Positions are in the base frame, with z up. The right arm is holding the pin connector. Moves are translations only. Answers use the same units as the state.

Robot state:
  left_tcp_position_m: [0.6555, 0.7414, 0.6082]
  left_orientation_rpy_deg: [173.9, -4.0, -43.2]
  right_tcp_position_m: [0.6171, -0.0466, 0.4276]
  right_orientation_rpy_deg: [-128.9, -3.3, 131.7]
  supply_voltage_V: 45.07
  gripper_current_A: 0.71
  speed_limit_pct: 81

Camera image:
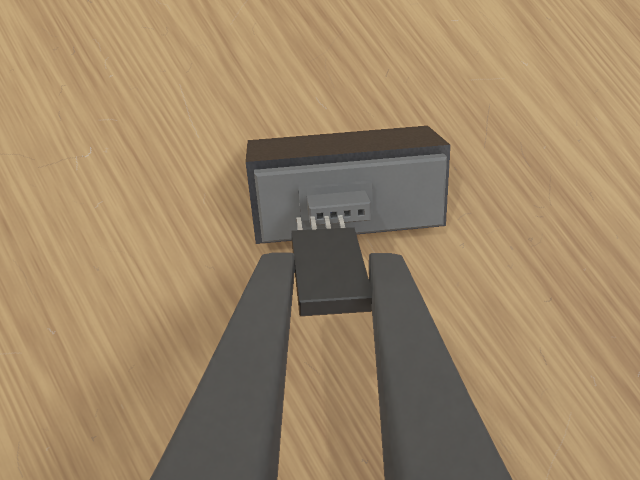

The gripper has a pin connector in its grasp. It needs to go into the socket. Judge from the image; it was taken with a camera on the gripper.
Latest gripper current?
0.71 A
